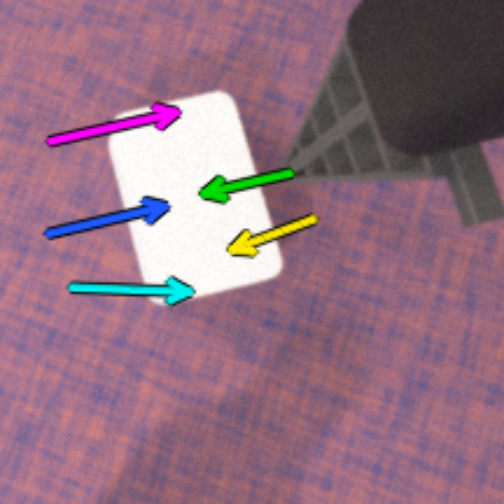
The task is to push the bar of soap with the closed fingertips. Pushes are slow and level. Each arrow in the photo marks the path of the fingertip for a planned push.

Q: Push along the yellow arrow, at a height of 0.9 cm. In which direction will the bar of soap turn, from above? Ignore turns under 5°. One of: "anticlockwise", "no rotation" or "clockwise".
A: clockwise
